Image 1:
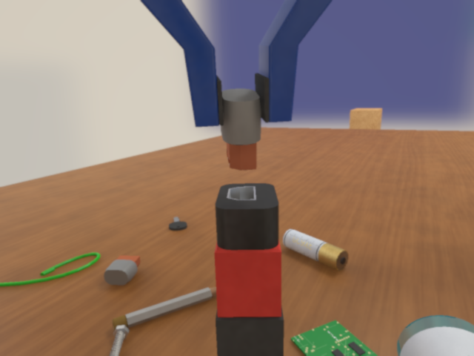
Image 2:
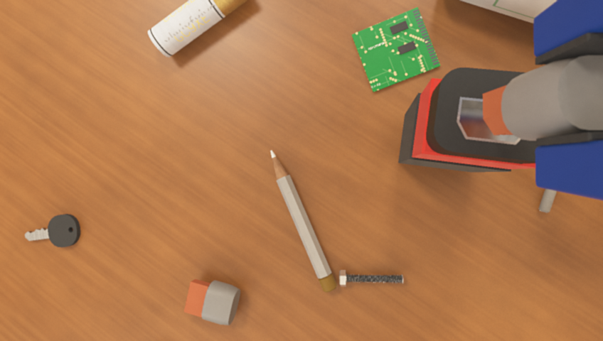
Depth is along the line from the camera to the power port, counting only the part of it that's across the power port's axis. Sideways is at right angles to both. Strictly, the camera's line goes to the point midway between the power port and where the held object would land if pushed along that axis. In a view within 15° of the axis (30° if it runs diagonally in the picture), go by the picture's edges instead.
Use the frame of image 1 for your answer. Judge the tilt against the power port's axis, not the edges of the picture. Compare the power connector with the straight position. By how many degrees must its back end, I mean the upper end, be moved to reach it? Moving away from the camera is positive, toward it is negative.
+14°
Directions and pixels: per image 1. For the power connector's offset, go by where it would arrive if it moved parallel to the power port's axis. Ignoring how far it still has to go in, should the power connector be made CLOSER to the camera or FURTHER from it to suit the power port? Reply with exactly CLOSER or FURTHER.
FURTHER
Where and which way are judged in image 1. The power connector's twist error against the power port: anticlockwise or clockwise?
The twist error is anticlockwise.
